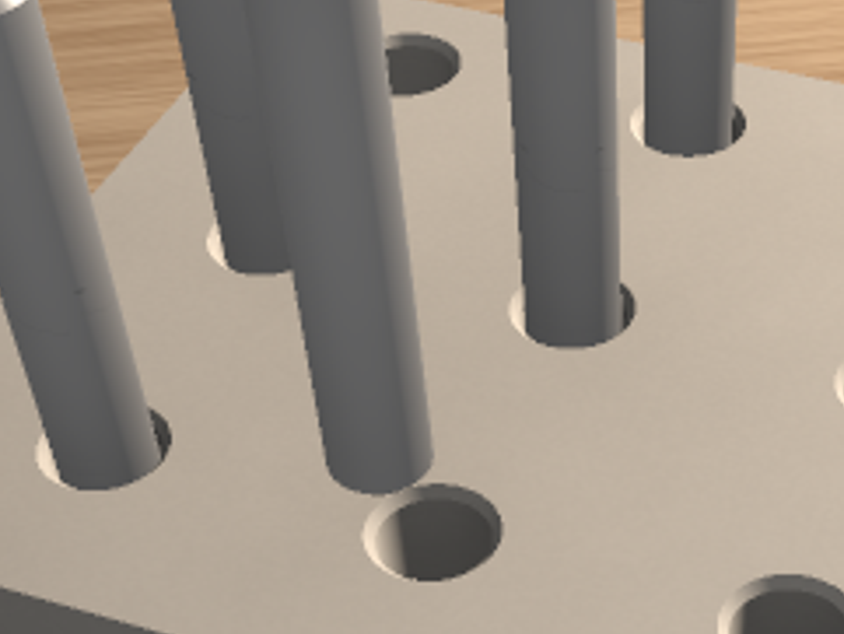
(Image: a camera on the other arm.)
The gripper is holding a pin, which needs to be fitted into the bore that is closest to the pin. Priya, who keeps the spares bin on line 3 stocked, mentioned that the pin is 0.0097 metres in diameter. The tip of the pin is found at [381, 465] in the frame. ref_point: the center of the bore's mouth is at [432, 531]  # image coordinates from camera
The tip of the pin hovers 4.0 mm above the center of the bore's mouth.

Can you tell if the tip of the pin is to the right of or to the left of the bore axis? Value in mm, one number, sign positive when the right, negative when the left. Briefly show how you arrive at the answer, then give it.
Bottom at [381, 465], bore at [432, 531]
Gap along the axis ≈ 4.0 mm
Pushed straight in, it lands at [386, 499]
Its miss has a component of 41.6 px to the left
Scale that way ≈ 10.95 px/mm
Offset = 41.6 / 10.95 = 3.8 mm
=> -3.8
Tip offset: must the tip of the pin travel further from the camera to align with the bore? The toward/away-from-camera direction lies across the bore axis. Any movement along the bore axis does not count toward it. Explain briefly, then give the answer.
Bottom at [381, 465], bore at [432, 531]
Gap along the axis ≈ 4.0 mm
Pushed straight in, it lands at [386, 499]
Its miss has a component of 38.1 px further from the camera
Scale that way ≈ 7.54 px/mm
Offset = 38.1 / 7.54 = 5.1 mm
=> no
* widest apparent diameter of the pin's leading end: 86 px
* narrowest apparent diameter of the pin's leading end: 58 px
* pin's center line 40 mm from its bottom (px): [318, 47]
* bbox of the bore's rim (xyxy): [373, 491, 492, 573]
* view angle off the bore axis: 47 degrees
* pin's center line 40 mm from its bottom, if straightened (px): [318, 47]
